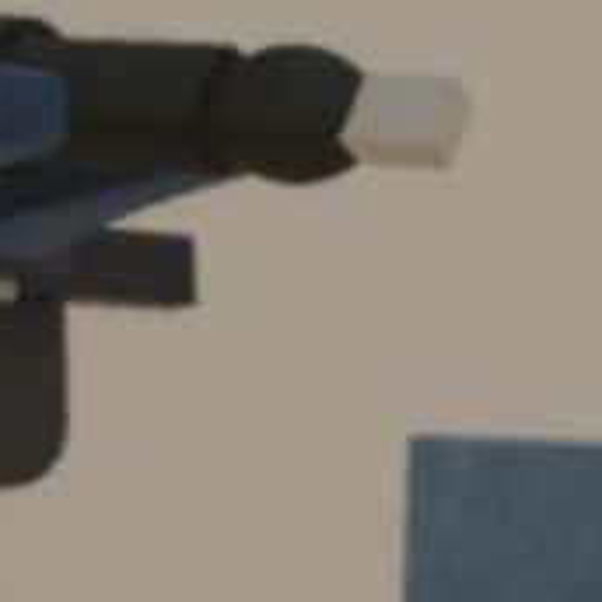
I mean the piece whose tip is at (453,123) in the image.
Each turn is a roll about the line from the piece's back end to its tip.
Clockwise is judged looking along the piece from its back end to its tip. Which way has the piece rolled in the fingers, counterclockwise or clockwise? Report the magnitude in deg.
counterclockwise, 27°
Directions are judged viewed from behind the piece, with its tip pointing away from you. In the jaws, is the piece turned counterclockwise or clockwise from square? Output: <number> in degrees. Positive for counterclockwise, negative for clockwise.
27
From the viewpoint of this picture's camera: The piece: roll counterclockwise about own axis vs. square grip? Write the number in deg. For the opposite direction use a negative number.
-27
